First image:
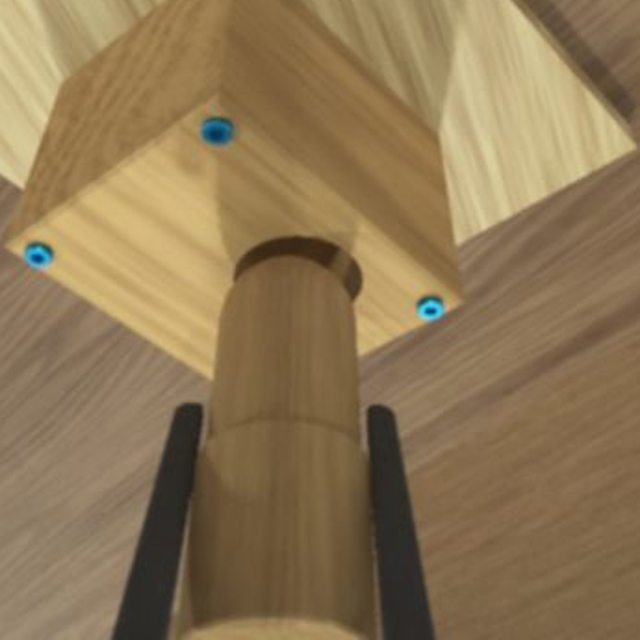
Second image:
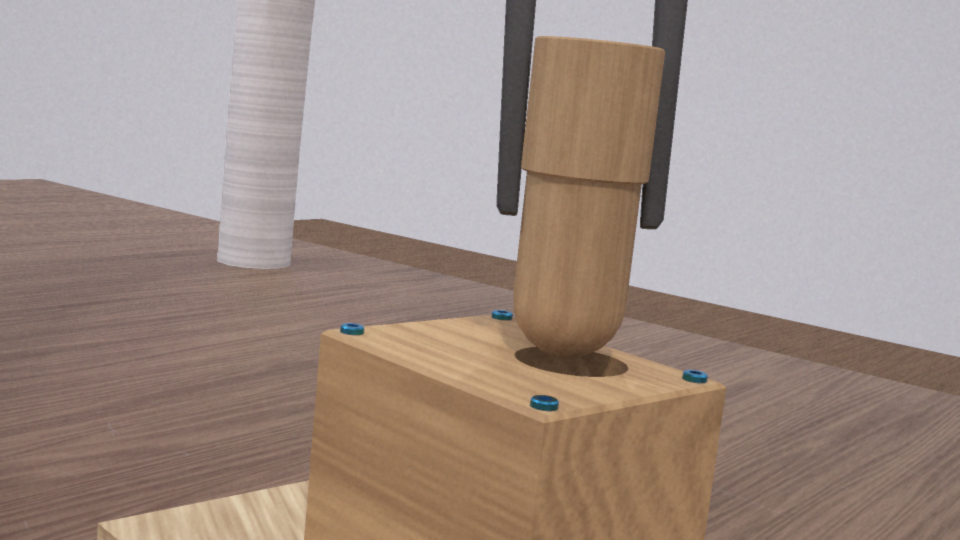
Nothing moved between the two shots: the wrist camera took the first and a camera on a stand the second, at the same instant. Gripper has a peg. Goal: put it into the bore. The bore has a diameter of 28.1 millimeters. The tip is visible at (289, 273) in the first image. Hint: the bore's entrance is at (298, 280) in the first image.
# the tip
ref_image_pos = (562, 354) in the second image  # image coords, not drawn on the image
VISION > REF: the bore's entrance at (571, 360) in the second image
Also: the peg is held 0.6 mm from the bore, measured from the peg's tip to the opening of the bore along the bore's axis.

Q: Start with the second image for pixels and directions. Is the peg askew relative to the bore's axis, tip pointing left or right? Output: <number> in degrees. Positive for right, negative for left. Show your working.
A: Tip at (562, 354)
50 mm back along its center line: (586, 153)
If it were straight, that would be at (586, 153)
The difference has a component of 0.0 px left
At about 4.18 px/mm, that's 0.0 / 4.18 = 0.0 mm
Its back end leans asin(0.0 / 50) = 0° that way
=> 0
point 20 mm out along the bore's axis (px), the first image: (296, 358)
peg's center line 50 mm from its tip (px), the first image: (281, 496)
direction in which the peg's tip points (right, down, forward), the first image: [0.01, -0.63, 0.78]
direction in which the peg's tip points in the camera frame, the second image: [-0.10, 0.98, 0.16]
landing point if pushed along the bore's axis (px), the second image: (562, 357)
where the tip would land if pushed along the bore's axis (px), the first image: (289, 271)
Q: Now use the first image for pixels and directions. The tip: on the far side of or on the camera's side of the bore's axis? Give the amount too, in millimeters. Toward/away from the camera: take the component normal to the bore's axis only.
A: camera's side, 2.9 mm
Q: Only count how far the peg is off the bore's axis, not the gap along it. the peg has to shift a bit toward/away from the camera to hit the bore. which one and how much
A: away, 2.9 mm
